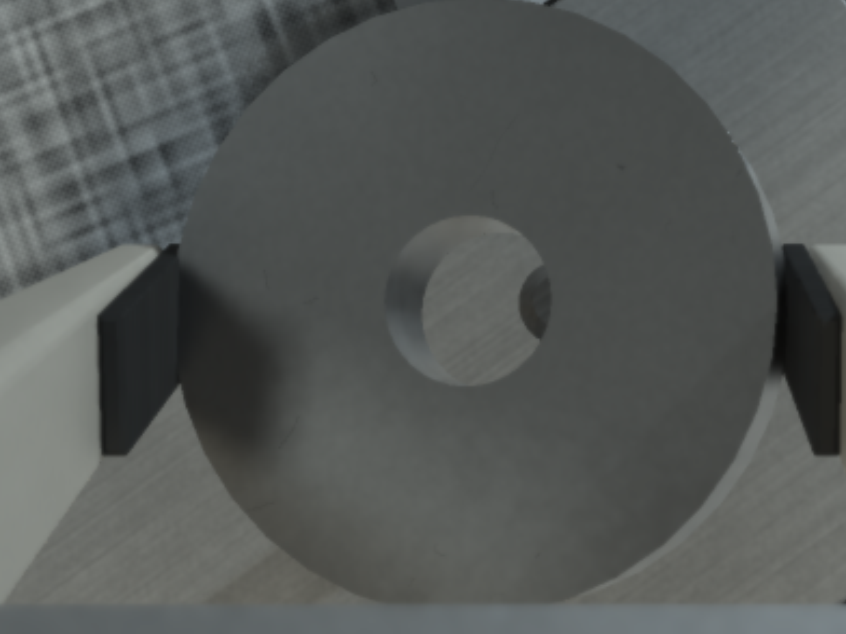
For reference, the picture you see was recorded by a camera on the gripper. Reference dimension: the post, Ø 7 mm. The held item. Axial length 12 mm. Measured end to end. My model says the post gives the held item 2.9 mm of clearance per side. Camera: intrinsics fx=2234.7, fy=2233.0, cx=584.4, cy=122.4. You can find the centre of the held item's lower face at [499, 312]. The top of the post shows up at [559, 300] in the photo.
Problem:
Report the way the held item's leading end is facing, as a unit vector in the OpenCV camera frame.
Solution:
[0.17, 0.16, 0.97]
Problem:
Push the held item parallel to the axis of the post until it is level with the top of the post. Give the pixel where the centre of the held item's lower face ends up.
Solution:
[504, 316]
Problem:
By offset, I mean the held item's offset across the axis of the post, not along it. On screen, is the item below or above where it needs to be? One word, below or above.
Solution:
below
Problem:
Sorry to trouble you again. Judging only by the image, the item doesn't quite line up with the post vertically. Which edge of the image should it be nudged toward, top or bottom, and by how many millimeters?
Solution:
Top, 1.3 mm
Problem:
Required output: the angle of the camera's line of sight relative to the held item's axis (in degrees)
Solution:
13
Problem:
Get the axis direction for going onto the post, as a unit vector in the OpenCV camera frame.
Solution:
[0.08, 0.19, 0.98]
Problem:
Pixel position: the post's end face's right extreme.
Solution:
[585, 300]
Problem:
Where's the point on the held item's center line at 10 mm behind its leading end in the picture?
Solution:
[472, 302]
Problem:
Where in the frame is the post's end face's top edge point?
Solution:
[559, 274]
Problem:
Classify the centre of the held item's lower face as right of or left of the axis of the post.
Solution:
Left
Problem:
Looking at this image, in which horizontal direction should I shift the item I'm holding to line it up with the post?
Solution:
To the right.
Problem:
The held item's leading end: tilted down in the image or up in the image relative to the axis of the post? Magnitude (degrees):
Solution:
2 degrees up
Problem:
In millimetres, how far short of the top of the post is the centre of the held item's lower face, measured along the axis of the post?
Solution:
Can't tell exactly from nearly end-on: probably 0 to 9 mm. A look from the side would help.
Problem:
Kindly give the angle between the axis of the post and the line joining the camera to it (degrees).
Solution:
8
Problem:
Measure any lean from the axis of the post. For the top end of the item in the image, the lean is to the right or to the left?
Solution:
left
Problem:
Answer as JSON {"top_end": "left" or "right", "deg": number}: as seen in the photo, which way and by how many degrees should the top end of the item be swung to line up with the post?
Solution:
{"top_end": "right", "deg": 5}
